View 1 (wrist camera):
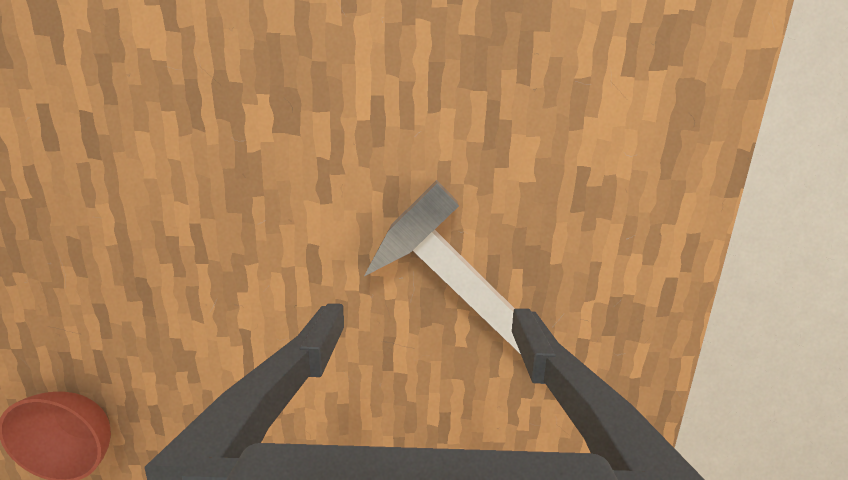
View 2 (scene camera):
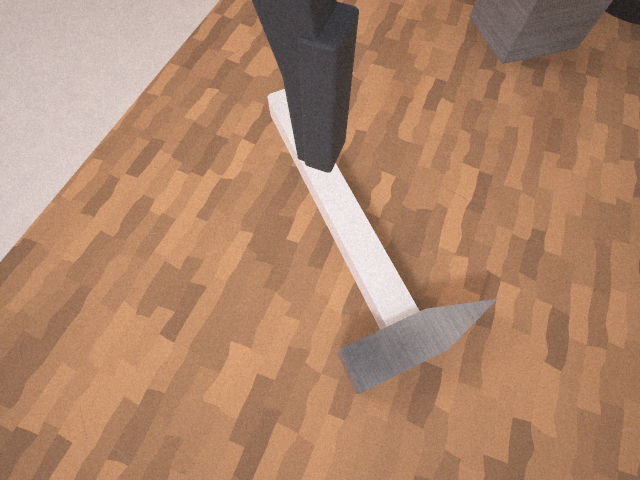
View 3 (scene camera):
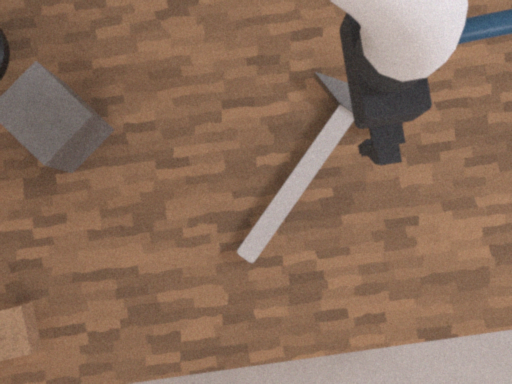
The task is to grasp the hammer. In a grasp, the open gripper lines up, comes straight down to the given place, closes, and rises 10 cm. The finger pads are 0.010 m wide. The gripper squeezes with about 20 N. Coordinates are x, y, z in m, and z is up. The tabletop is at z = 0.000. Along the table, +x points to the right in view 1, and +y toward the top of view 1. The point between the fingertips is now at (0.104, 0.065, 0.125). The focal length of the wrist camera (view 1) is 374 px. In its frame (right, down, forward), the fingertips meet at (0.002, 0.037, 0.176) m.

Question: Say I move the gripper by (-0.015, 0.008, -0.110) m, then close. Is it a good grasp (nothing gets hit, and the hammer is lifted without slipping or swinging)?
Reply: Yes.

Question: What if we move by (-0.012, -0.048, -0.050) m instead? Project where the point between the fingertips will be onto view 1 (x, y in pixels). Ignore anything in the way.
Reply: (410, 349)

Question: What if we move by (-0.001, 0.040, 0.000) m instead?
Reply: (425, 235)
